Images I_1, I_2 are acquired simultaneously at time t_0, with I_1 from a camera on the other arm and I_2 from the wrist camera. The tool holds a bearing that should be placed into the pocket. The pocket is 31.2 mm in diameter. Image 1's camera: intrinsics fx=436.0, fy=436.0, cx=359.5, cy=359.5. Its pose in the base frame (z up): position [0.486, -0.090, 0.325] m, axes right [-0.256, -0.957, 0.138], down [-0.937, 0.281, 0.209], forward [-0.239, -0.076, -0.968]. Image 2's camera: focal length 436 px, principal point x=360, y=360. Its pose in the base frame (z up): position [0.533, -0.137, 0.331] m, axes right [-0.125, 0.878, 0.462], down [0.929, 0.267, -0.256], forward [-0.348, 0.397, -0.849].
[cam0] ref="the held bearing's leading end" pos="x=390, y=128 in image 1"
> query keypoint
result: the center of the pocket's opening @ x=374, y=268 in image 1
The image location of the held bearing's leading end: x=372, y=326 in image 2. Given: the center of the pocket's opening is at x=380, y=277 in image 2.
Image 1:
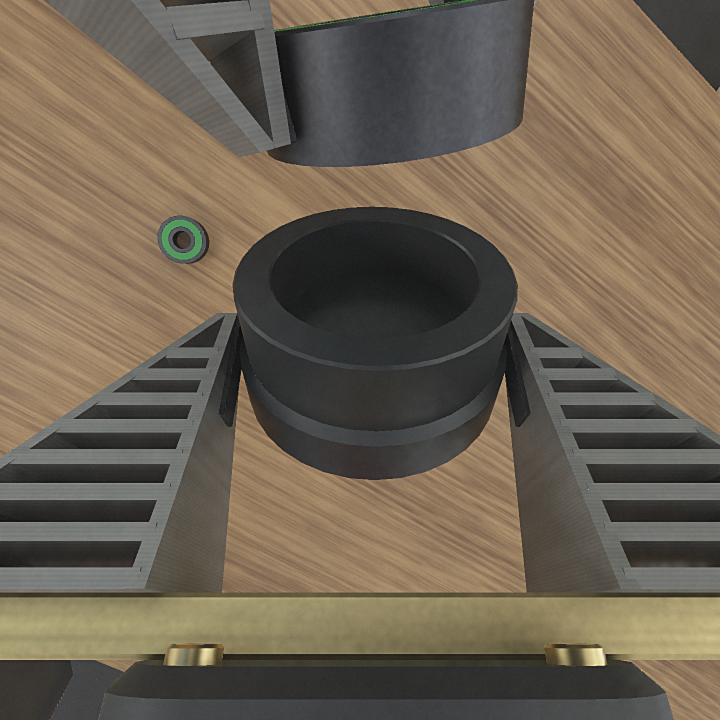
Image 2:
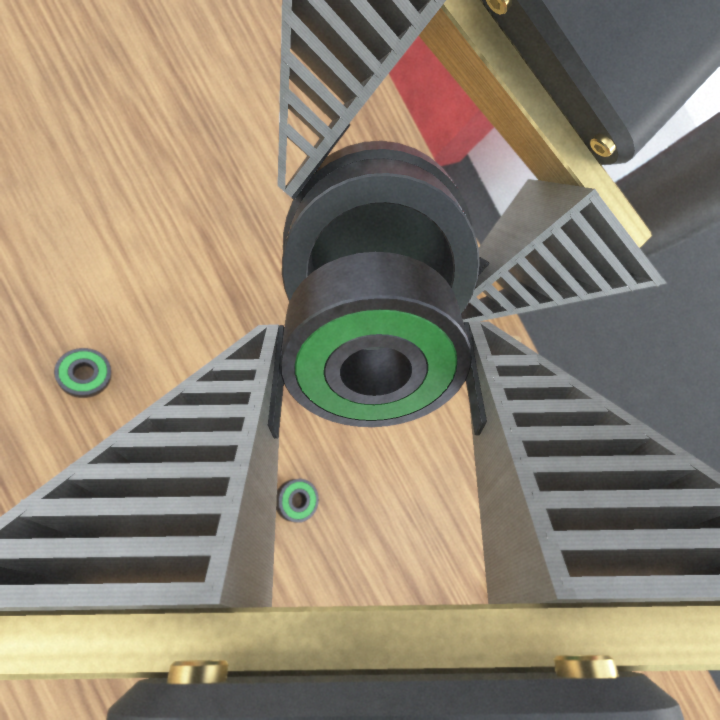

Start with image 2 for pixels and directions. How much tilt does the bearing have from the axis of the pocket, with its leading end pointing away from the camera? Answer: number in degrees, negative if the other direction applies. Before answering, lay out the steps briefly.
If it were straight, the bearing would be seen about 33° from end-on
It's seen about 42° from end-on
Its tail end leans 42 - 33 = 9° farther from the camera, so its leading end points closer to the camera
Answer: -9
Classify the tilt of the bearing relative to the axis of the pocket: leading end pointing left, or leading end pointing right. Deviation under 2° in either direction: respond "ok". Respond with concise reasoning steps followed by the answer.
Leading end at x=372, y=326
10 mm back along its center line: x=375, y=367
If it were straight, that would be at x=374, y=360
The difference has a component of 0.4 px right
At about 6.13 px/mm, that's 0.4 / 6.13 = 0.1 mm
Its tail end leans asin(0.1 / 10) = 1° that way, so its leading end points left
Answer: ok
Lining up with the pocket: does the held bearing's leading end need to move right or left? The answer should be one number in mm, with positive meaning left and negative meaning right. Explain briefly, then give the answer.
Leading end at x=372, y=326, pocket at x=380, y=277
Gap along the axis ≈ 18.9 mm
Pushed straight in, it lands at x=369, y=279
Its miss has a component of 11.2 px left
Scale that way ≈ 4.66 px/mm
Offset = 11.2 / 4.66 = 2.4 mm
Answer: -2.4
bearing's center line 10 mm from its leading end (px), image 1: x=382, y=28
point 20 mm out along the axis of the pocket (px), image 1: x=378, y=124
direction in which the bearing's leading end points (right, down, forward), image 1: [0.12, 0.78, 0.62]
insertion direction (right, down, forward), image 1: [0.00, 0.71, 0.70]
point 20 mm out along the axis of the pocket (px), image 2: x=385, y=328
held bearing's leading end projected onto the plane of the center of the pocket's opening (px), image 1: x=384, y=261
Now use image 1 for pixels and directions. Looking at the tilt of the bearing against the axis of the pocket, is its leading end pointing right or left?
right
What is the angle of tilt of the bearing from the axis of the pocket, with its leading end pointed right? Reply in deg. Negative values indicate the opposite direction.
+7
